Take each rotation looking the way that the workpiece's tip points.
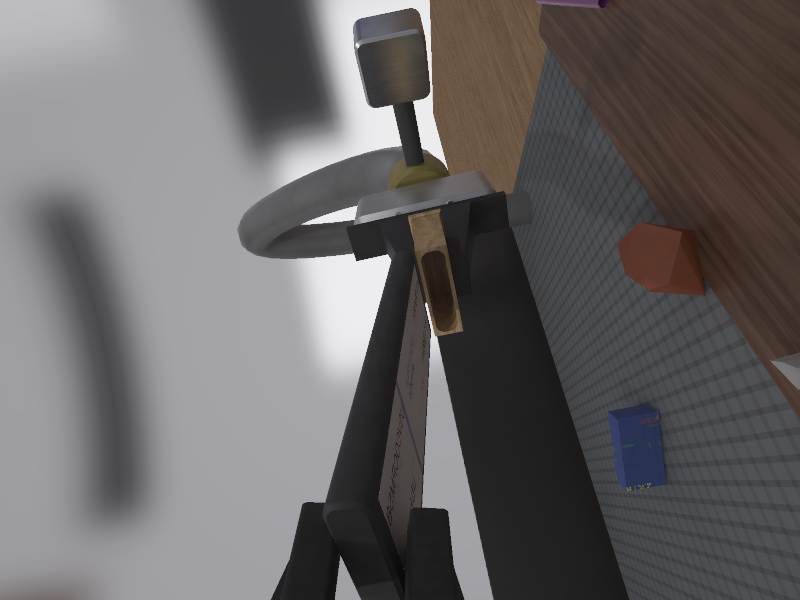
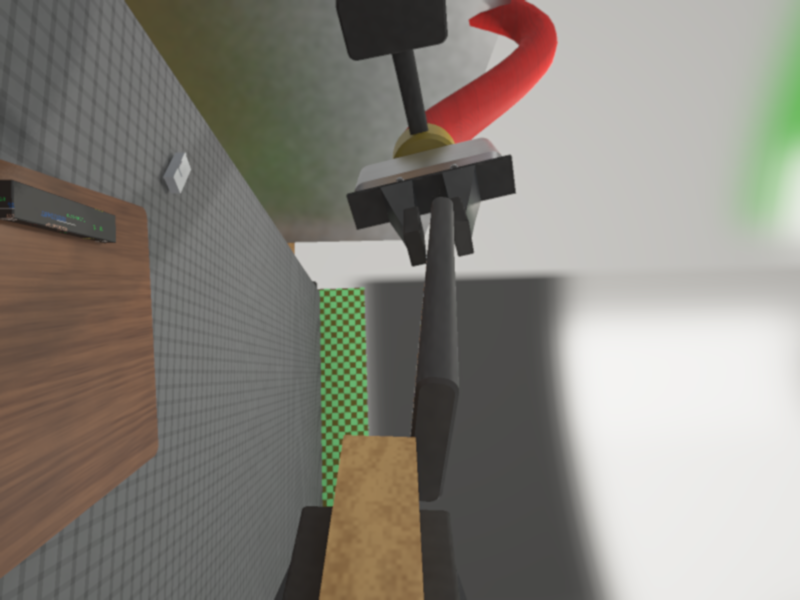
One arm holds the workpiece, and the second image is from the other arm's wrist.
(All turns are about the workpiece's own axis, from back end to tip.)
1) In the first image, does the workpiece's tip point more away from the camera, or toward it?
away

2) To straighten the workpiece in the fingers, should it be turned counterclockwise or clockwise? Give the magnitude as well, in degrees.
17° clockwise

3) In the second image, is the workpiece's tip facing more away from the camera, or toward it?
toward

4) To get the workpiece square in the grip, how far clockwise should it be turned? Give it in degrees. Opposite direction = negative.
17
